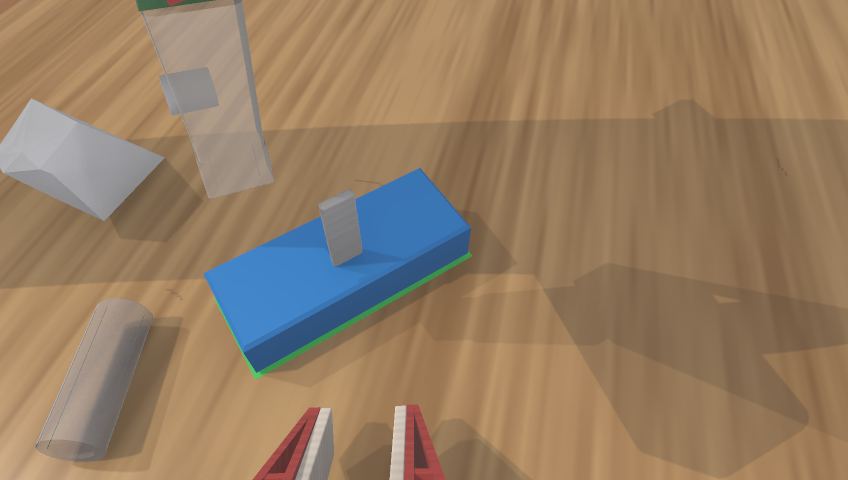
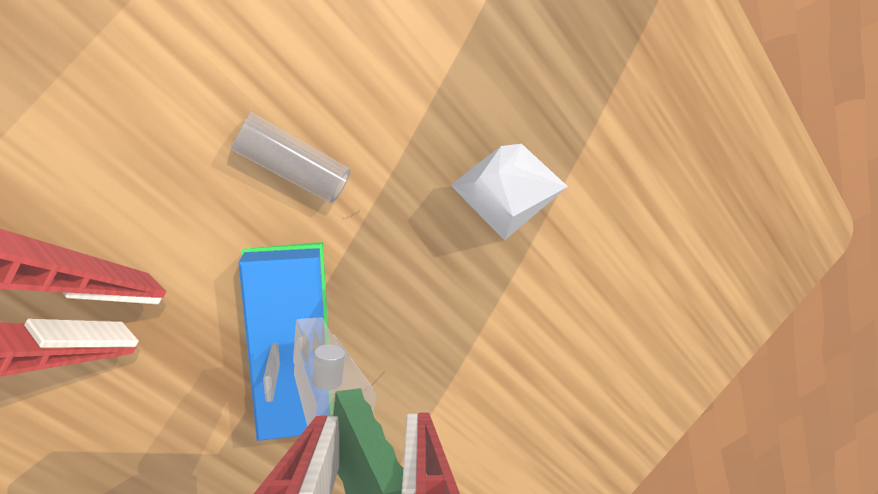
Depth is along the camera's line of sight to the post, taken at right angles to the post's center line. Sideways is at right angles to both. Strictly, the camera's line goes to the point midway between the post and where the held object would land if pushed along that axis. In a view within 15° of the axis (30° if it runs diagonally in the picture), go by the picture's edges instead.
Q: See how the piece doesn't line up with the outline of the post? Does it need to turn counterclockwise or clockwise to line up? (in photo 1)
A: counterclockwise

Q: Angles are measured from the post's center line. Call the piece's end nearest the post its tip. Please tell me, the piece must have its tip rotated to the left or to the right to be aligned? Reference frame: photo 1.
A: To the right.

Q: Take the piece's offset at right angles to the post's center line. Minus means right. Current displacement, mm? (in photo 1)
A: 18.9 mm

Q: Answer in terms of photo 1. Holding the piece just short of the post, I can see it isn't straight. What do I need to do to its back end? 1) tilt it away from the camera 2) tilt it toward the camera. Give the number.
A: 2

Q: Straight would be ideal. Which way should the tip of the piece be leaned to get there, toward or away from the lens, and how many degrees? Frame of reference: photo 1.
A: Away from the lens, 15°

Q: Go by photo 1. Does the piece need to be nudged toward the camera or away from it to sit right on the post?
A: Toward it

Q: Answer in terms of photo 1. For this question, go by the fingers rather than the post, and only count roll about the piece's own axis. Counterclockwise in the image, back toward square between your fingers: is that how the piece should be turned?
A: Yes
